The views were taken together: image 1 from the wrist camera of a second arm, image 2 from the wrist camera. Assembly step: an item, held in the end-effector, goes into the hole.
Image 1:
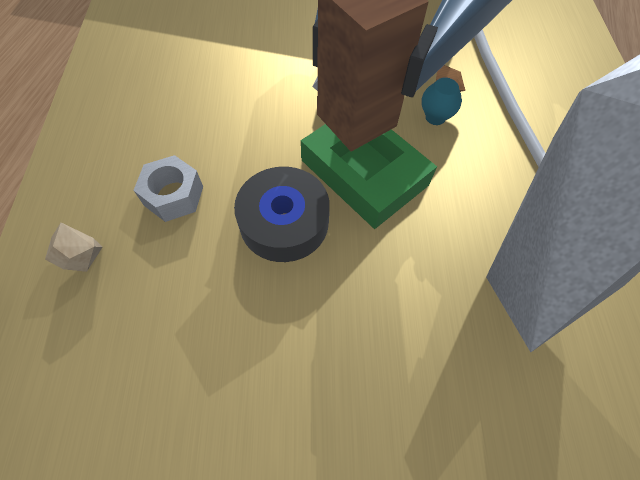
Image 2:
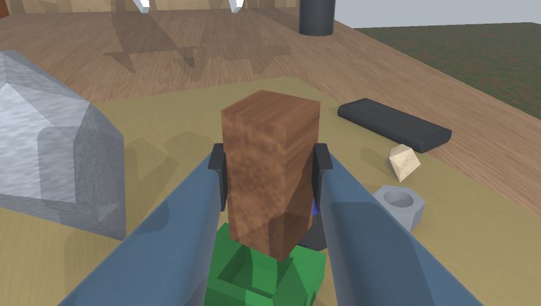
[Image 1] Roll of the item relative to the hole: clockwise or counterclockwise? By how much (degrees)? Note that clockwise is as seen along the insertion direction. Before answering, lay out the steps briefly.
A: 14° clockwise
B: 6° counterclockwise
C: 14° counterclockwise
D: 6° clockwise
Across its tip, its midline runs from [333, 132] to [379, 108]
Matched to the hole, that would run from [335, 134] to [376, 106]
So it's rolled about 6° clockwise
=> D

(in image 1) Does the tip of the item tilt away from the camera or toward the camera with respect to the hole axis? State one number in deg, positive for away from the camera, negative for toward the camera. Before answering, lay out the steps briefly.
Tip at [356, 120]
50 mm back along its center line: [370, 13]
If it were straight, that would be at [370, 13]
The difference has a component of 0.0 px toward the camera
At about 1.91 px/mm, that's 0.0 / 1.91 = 0.0 mm
Its top leans asin(0.0 / 50) = 0° that way
=> 0

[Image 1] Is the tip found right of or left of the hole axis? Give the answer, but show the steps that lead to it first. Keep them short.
Tip at [356, 120], hole at [367, 150]
Gap along the axis ≈ 18.8 mm
Pushed straight in, it lands at [353, 148]
Its miss has a component of 14.2 px left
Scale that way ≈ 2.08 px/mm
Offset = 14.2 / 2.08 = 6.8 mm
=> Left

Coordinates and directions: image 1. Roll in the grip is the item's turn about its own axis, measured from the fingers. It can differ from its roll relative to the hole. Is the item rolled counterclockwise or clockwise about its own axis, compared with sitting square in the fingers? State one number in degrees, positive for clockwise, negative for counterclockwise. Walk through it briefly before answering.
Across its tip, its midline runs from [333, 132] to [379, 108]
Square in the fingers, that would run from [345, 140] to [366, 101]
So it's rolled about 31° clockwise
=> 31
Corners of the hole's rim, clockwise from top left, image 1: [329, 147], [367, 121], [404, 152], [366, 180]
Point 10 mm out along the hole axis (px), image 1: [369, 136]
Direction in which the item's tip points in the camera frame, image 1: [-0.01, 0.46, 0.89]
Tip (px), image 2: [271, 231]
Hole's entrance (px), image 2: [256, 267]
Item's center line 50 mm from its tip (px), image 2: [272, 123]
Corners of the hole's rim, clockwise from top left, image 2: [245, 240], [294, 256], [270, 299], [216, 278]
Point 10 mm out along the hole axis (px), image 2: [256, 250]
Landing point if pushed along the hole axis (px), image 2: [271, 264]
